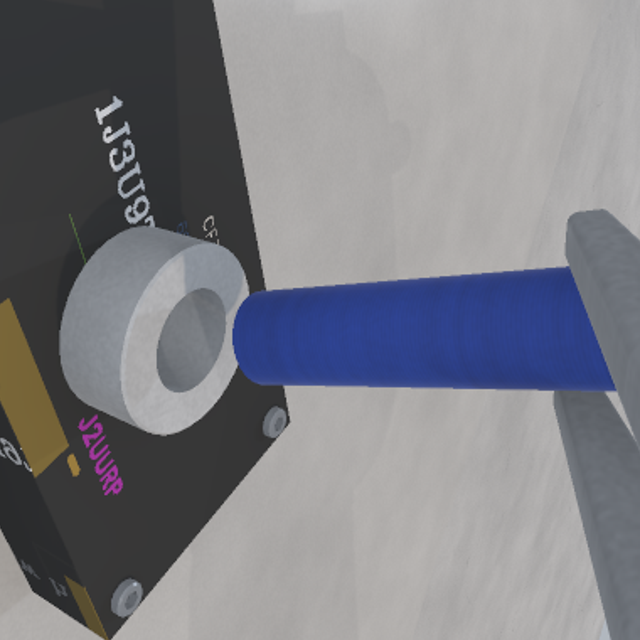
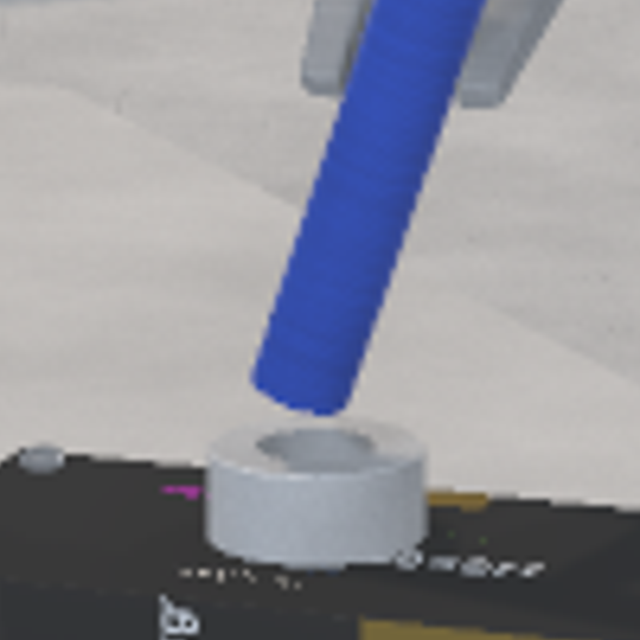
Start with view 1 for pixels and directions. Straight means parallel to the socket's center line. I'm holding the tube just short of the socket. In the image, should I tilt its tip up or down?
Up
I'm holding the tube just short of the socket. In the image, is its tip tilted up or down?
Down
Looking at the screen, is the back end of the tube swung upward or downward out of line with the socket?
upward
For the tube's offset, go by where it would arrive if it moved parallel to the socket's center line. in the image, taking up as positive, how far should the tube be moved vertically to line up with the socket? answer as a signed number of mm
-3.6 mm
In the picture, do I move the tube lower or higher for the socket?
Move it lower in the picture.
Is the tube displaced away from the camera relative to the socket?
Yes
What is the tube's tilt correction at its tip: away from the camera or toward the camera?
The tip needs 13° toward the camera.
